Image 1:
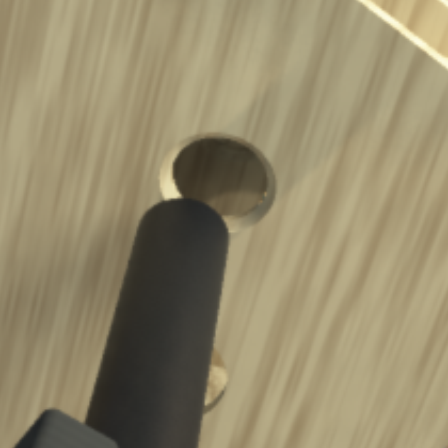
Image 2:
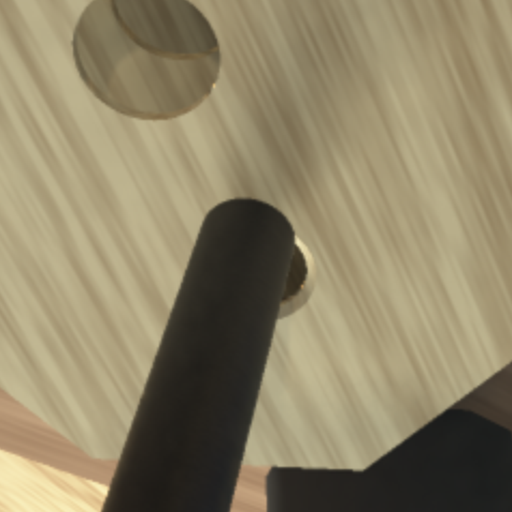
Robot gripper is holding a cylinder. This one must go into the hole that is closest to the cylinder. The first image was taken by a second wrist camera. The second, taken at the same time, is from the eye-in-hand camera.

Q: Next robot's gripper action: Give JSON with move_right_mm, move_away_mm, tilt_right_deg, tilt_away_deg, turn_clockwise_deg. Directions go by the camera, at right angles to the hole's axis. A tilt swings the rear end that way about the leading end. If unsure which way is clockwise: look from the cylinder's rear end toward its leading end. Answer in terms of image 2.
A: {"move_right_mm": 2.5, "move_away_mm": 7.8, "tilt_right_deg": 0, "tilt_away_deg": -5, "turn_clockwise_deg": 0}
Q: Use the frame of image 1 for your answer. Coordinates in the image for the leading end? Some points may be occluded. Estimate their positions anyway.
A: [184, 231]
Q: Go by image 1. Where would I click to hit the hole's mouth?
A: [217, 183]
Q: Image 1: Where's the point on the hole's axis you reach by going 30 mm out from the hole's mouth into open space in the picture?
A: [180, 310]
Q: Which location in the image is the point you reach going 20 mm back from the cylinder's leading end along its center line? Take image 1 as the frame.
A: [167, 310]
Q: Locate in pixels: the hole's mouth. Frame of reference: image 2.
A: [257, 272]
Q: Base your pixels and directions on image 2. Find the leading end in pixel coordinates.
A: [250, 230]
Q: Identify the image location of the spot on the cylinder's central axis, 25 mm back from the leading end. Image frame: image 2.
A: [216, 345]
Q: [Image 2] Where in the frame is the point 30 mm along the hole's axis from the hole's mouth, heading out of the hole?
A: [223, 401]
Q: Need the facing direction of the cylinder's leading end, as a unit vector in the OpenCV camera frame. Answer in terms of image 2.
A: [0.05, -0.54, 0.84]
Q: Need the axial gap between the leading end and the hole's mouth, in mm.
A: 2
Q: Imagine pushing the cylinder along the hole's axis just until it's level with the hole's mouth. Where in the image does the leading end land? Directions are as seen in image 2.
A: [252, 222]
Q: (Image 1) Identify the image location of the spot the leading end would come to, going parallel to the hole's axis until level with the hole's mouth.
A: [187, 223]
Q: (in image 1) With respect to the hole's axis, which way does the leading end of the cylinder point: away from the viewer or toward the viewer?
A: Away
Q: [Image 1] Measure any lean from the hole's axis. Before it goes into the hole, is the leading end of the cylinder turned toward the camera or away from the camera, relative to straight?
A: away
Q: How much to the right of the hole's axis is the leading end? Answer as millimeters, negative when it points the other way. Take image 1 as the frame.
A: -2
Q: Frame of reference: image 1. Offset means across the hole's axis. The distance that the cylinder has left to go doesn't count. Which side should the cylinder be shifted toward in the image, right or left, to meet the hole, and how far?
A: Right, 2 mm
